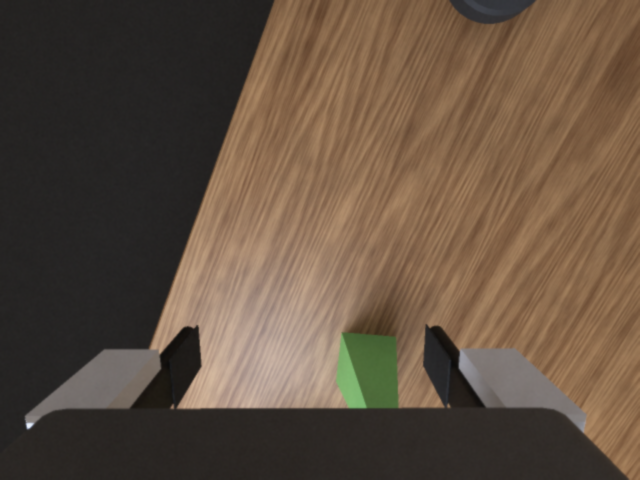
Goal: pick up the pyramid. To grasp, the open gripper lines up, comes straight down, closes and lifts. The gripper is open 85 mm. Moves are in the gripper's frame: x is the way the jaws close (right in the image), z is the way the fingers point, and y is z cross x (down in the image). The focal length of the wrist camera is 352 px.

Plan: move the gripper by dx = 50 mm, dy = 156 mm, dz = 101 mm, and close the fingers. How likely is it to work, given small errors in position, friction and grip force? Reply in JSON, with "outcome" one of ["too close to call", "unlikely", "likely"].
{"outcome": "unlikely"}

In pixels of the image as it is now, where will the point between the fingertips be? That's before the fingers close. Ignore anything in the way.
(383, 470)

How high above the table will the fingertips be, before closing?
115 mm
